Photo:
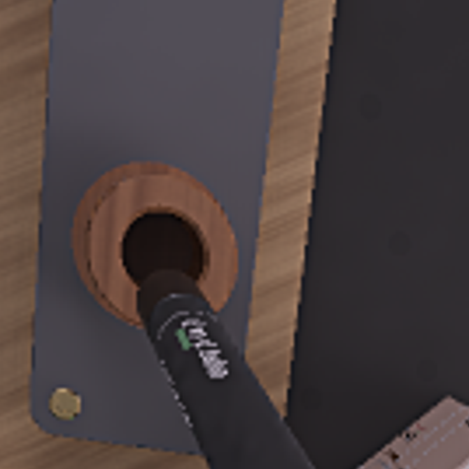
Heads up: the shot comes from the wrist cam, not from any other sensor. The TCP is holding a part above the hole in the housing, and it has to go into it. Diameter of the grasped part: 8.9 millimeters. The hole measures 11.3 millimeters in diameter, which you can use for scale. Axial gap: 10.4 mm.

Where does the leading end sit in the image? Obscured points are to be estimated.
(169,302)

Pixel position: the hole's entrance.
(163,255)

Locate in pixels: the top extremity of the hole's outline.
(158,211)

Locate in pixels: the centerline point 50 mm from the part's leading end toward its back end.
(237,426)

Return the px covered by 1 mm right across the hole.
7.4

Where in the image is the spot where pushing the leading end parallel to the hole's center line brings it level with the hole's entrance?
(165,296)

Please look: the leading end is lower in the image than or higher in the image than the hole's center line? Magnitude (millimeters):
Lower, 5 mm

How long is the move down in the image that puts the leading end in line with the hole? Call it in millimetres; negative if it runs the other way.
-5

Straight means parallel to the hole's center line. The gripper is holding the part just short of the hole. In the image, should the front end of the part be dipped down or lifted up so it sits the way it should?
down

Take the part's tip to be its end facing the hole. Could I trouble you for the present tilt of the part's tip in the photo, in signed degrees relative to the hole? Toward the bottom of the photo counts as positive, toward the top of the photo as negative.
-10°

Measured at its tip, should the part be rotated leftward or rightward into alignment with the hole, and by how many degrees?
Rightward, 4°

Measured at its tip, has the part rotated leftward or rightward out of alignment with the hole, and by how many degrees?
Leftward, 4°

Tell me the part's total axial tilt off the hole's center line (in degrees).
11°
